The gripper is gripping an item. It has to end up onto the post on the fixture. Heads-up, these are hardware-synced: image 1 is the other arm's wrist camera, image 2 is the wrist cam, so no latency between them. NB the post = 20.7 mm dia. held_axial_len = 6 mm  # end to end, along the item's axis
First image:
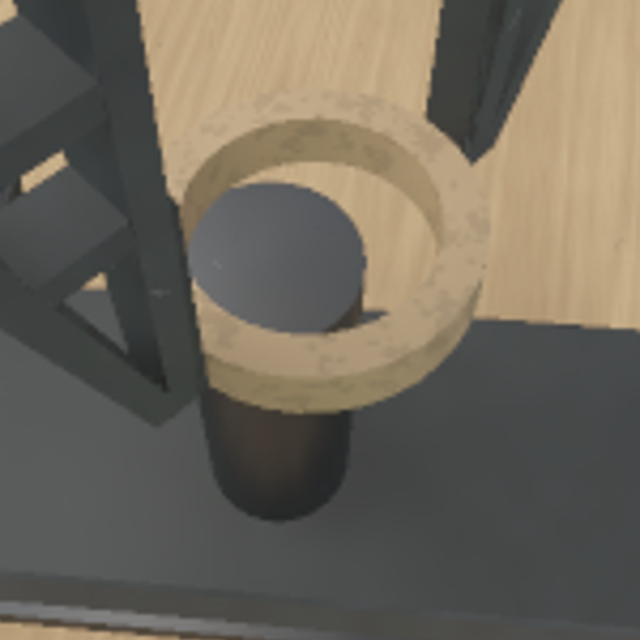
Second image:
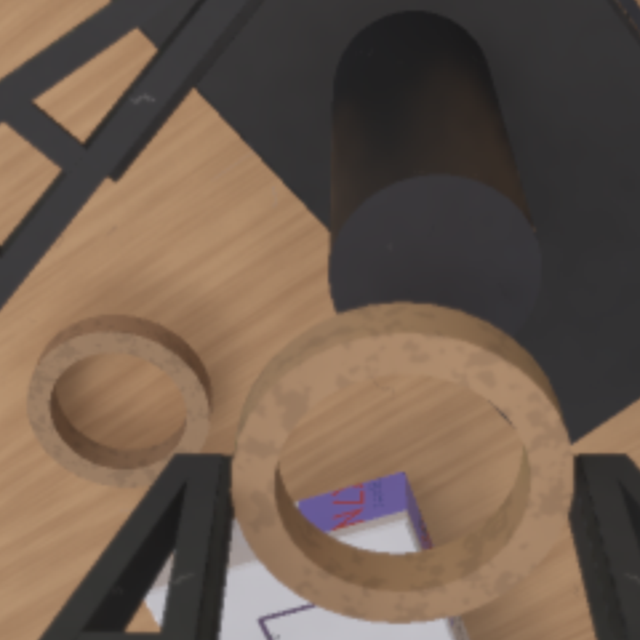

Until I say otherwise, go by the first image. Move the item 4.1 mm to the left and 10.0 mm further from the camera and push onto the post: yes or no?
Yes. It's already straight, so go ahead.
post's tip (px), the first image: (269, 259)
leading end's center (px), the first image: (311, 259)
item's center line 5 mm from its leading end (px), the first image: (310, 226)
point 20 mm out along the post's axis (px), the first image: (263, 141)
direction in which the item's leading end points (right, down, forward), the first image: [0.03, 0.60, 0.80]
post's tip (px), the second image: (434, 276)
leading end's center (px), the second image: (399, 452)
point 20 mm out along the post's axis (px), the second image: (447, 380)
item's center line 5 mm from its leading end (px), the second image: (401, 481)
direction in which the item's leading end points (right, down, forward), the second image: [0.00, -0.55, 0.84]
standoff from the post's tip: 15.5 mm
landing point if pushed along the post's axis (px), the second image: (394, 368)
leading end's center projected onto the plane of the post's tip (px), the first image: (311, 341)
